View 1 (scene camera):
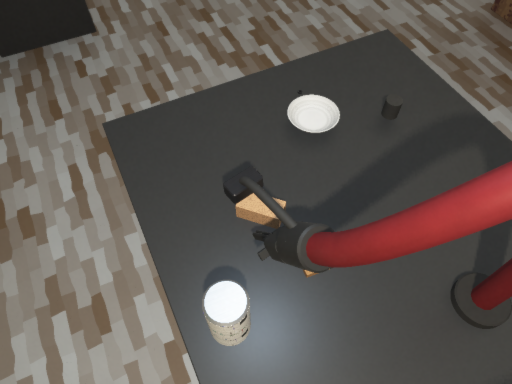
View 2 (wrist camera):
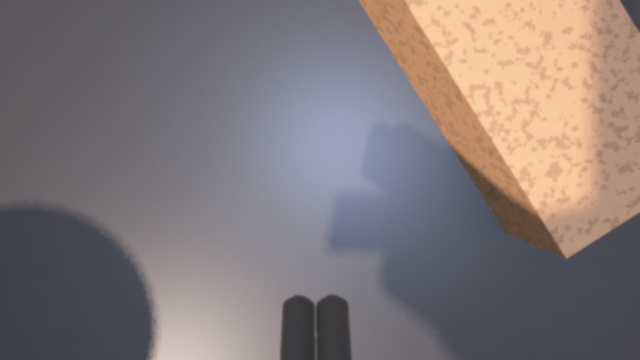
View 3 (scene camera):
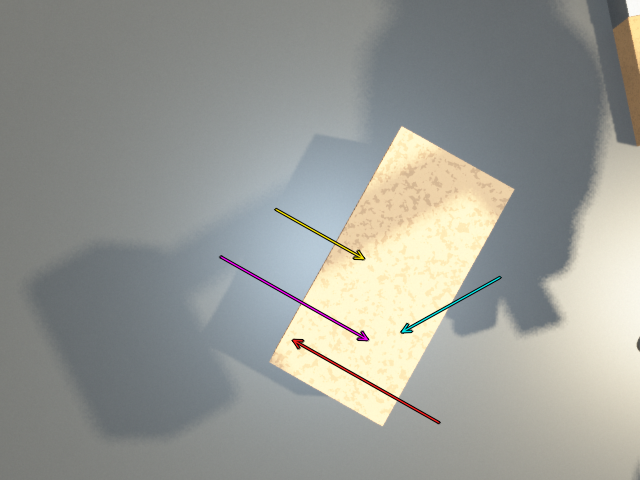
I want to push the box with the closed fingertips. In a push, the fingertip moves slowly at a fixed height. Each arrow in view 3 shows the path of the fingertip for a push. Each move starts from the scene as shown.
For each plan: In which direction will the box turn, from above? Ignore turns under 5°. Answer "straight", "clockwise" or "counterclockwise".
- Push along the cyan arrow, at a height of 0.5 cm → clockwise
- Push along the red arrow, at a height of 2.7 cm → clockwise
